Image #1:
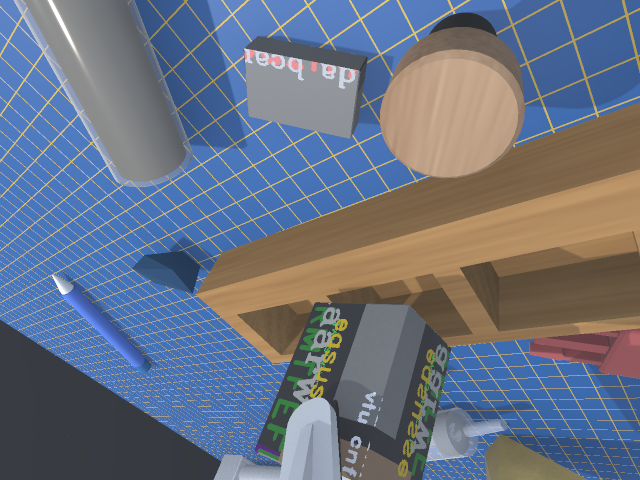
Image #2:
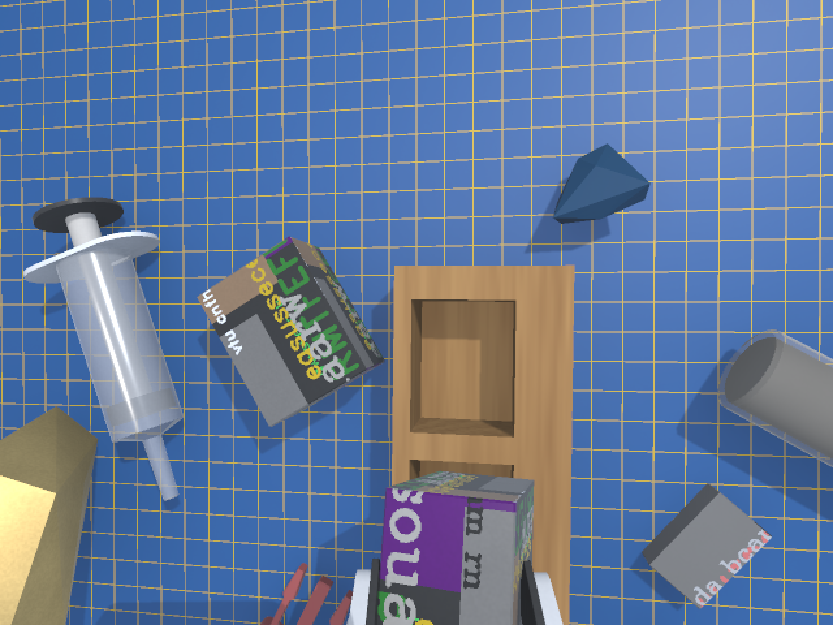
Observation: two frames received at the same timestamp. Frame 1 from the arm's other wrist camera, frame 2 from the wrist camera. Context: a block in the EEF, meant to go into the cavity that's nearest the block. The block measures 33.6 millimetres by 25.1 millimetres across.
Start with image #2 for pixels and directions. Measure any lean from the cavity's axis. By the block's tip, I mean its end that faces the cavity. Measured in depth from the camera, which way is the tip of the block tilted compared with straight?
Away from the camera

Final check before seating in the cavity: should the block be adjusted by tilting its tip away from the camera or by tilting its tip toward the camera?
It should be adjusted by tilting its tip 10.9° toward the camera.

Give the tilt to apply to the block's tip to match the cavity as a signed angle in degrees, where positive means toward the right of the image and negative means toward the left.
-9.3°

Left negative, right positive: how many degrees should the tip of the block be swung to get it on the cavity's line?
-9.3°

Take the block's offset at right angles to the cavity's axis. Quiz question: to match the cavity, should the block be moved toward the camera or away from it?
Away from it

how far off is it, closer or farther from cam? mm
closer, 1.1 mm

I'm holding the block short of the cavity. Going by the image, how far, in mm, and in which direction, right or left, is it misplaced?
6.5 mm, right

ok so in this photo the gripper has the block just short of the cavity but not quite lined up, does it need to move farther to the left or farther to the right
farther to the left

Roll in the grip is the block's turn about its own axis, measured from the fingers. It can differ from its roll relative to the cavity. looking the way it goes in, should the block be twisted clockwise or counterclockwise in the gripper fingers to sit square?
counterclockwise
